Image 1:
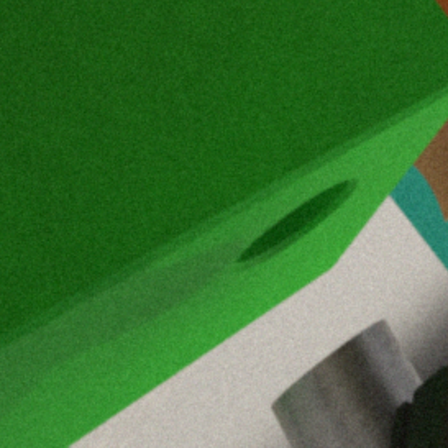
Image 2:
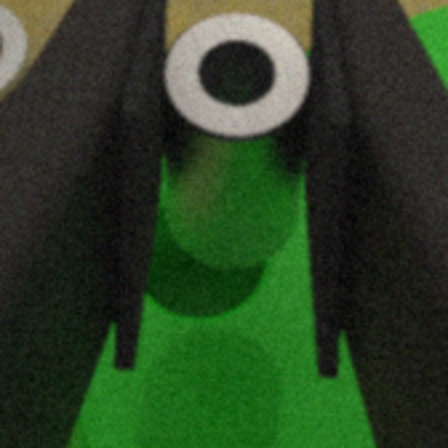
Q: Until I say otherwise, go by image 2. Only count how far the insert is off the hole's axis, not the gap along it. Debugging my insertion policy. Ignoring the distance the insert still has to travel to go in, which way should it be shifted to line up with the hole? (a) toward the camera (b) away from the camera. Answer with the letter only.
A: b
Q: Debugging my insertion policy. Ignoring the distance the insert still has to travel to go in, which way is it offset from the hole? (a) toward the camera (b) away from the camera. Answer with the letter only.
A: a
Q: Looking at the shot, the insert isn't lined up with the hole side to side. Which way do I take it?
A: Left
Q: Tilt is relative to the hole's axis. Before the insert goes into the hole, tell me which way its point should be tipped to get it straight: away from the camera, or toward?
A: Toward
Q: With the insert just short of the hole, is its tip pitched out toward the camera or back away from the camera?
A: Back away from the camera
